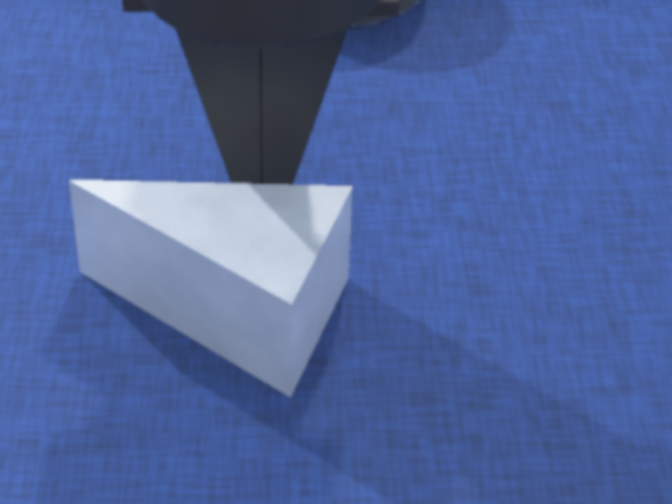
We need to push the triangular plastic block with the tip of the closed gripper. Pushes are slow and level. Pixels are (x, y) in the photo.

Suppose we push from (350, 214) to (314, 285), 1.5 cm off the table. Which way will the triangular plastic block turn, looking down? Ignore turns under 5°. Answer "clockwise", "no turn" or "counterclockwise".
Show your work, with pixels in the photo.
In the photo, it goes mostly down.
The center of mass is at (236, 268). Projected to the push's height, it's at (237, 282).
The push's line passes right of the center of mass.
Pushing down, right of the center of mass, turns it clockwise.
Answer: clockwise
